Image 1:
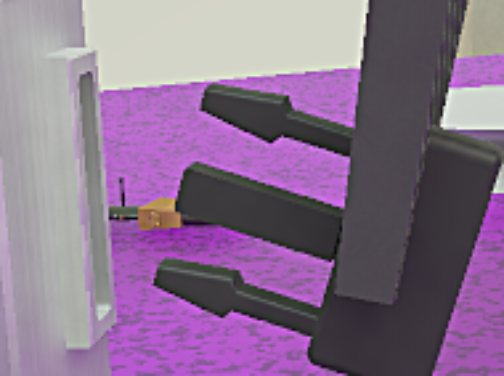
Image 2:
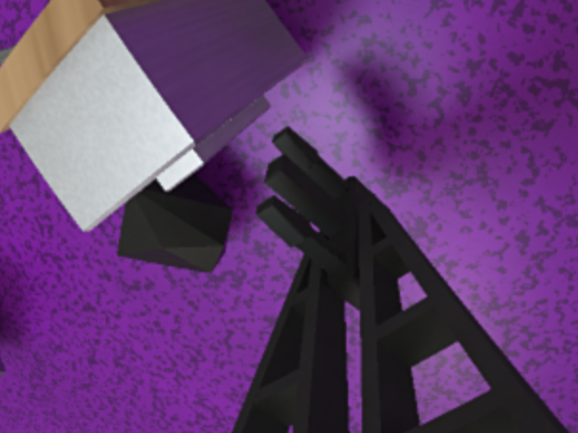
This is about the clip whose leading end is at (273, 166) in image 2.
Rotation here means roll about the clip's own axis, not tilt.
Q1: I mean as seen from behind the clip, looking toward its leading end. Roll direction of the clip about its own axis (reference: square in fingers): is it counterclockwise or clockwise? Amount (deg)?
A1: counterclockwise, 8°

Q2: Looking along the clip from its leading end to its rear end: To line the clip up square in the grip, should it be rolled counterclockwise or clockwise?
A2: counterclockwise
